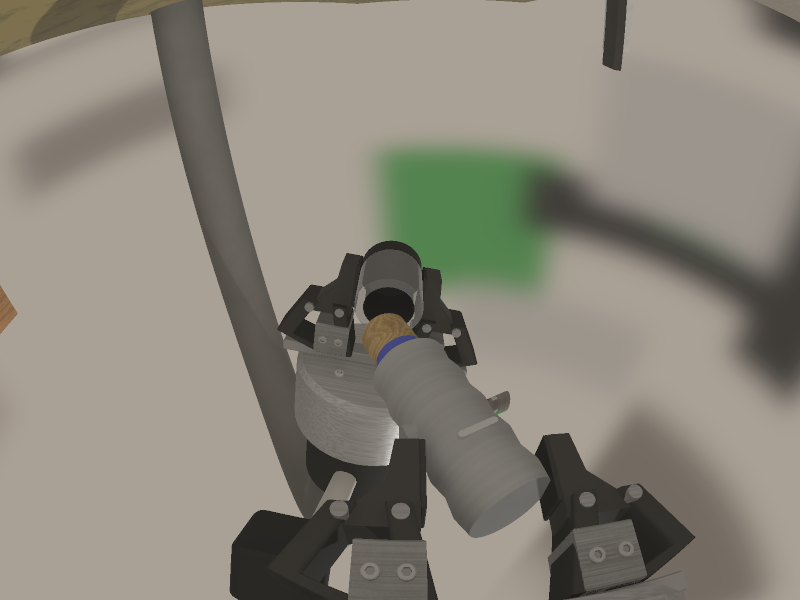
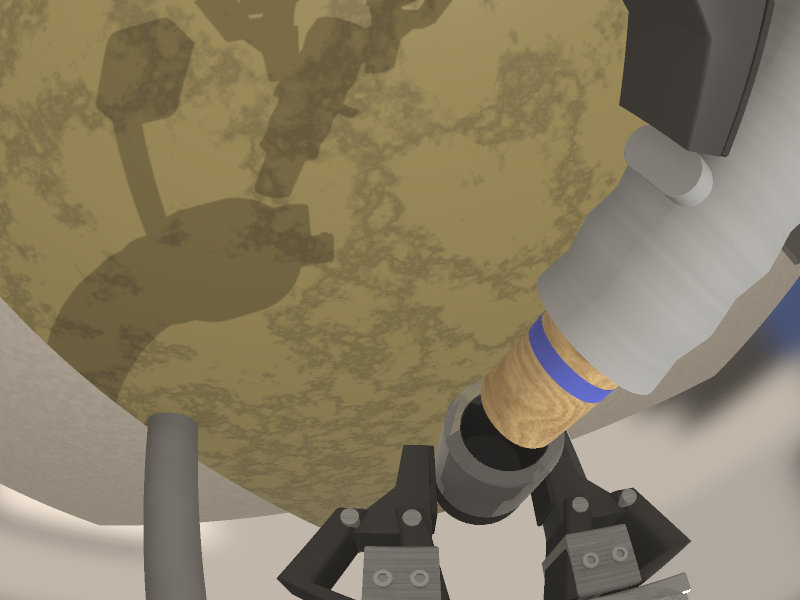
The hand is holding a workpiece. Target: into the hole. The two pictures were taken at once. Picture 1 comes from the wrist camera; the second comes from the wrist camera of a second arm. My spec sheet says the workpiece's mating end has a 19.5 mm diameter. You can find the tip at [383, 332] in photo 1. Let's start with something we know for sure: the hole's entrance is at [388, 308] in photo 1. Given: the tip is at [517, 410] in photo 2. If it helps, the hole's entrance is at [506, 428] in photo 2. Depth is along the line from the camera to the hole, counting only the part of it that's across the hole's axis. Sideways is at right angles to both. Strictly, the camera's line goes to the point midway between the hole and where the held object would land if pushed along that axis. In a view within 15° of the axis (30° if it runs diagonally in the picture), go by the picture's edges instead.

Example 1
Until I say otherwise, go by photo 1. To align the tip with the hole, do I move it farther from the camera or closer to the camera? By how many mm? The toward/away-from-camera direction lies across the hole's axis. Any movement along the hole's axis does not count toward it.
closer, 2.5 mm
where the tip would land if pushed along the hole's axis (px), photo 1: [384, 313]
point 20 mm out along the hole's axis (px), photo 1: [386, 339]

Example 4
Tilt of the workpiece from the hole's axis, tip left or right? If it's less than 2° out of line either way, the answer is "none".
left
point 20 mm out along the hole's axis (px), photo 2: [529, 381]
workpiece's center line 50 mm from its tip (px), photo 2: [693, 221]

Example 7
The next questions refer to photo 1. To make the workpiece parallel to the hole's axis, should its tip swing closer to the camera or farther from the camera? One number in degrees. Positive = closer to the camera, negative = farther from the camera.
4.0
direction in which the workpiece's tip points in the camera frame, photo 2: [-0.46, 0.71, 0.54]
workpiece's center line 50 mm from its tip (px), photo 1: [444, 418]
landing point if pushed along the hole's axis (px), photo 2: [502, 438]
